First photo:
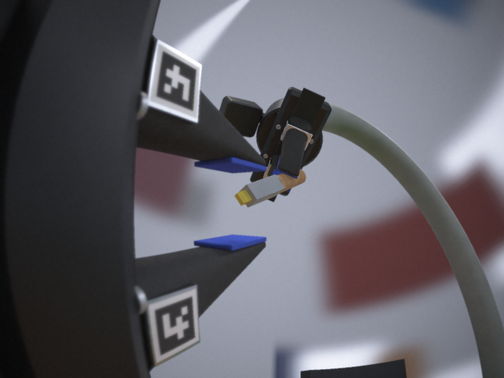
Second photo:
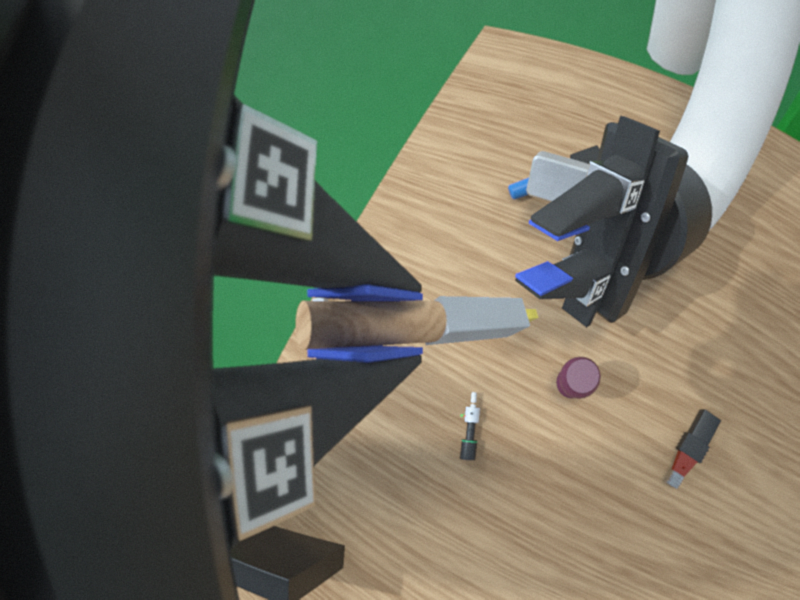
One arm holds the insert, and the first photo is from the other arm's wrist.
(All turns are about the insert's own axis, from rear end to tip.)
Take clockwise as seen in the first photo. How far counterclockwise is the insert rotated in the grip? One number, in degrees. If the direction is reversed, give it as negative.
-19
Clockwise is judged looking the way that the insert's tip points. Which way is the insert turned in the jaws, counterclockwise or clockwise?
Counterclockwise
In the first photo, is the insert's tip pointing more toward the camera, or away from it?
Toward
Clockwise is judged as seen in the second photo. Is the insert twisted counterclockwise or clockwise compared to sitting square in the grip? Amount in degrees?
Counterclockwise, 19°
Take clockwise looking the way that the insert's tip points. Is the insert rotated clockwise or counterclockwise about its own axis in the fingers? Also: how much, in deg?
Counterclockwise, 19°
